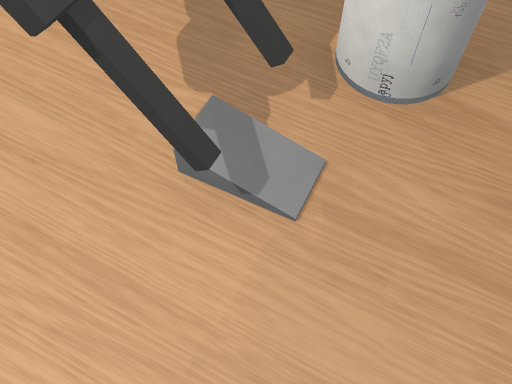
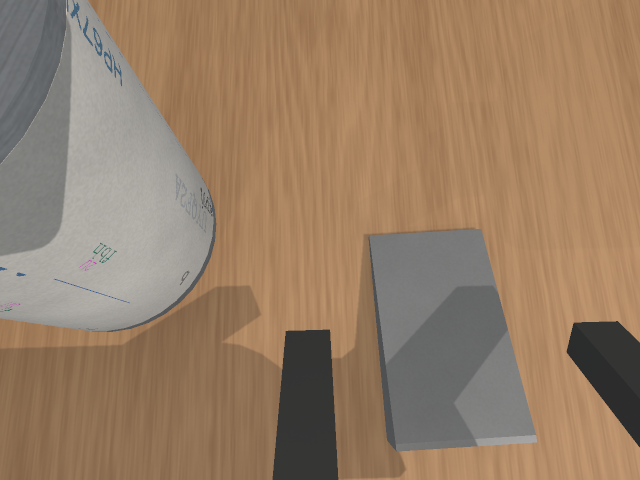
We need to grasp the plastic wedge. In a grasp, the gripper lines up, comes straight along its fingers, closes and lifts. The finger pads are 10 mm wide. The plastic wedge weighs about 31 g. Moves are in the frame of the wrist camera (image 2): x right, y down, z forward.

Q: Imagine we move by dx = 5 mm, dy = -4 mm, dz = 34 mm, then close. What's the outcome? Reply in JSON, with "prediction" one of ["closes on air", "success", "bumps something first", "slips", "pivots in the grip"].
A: {"prediction": "success"}

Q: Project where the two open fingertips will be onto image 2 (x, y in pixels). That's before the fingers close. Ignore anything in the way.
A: [343, 309] and [530, 304]
